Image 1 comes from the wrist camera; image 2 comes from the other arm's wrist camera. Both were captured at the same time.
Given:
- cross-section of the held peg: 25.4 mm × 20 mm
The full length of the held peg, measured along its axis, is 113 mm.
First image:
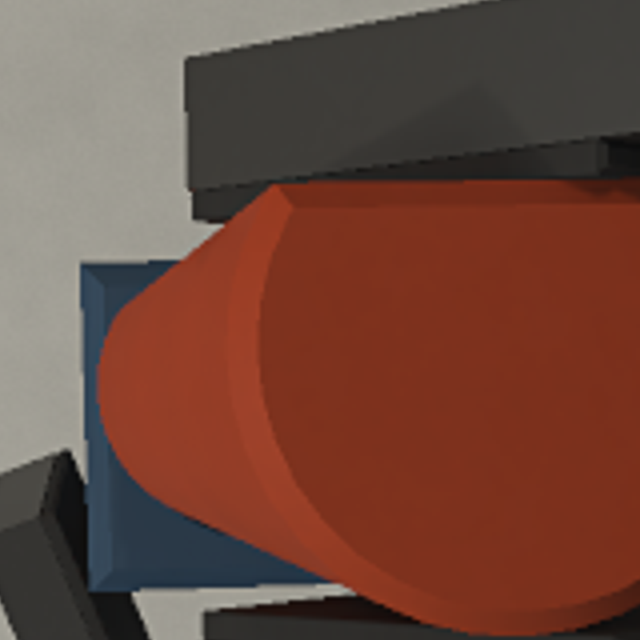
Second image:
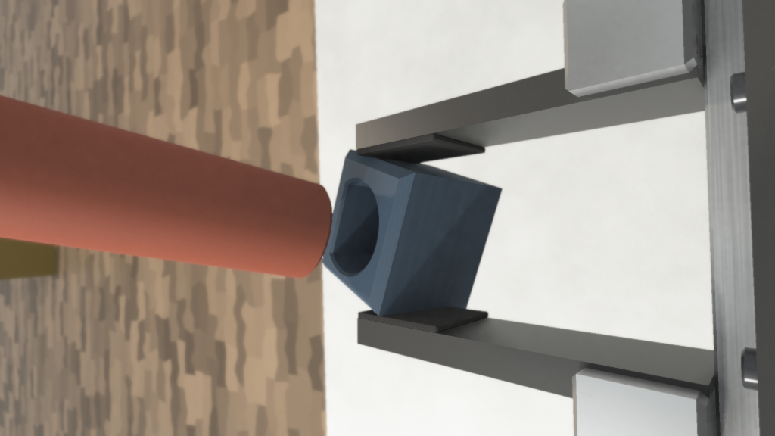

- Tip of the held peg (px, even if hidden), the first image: (233, 385)
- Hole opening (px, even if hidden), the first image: (260, 399)
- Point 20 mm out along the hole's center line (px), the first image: (262, 413)
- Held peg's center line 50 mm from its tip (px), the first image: (311, 374)
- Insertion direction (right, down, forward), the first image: [-0.04, -0.02, 1.00]
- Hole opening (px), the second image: (350, 226)
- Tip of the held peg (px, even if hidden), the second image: (311, 231)
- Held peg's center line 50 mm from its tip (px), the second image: (86, 184)
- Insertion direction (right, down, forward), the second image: [0.80, 0.08, 0.59]
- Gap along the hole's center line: 10.5 mm
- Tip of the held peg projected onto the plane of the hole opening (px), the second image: (345, 233)
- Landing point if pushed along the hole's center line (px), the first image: (234, 379)
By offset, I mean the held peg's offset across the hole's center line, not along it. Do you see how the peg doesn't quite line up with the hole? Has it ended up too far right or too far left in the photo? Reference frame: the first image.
It's ended up too far left.
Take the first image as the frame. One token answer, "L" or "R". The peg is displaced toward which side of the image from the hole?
L
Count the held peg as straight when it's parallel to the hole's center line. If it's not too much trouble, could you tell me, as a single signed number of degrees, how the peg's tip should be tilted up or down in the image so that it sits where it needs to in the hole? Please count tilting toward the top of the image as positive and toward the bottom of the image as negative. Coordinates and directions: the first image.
+4°
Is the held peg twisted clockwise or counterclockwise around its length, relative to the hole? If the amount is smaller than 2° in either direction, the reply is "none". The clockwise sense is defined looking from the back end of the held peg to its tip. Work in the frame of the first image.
none
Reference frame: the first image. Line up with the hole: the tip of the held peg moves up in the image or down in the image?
Down
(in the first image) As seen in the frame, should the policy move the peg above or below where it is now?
Below
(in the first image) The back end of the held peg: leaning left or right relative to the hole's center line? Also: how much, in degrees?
Right, 6°
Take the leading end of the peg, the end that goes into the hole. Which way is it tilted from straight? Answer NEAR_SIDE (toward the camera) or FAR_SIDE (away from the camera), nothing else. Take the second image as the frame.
NEAR_SIDE
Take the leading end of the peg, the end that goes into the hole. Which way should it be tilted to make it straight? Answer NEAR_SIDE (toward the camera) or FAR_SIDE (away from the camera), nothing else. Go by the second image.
FAR_SIDE
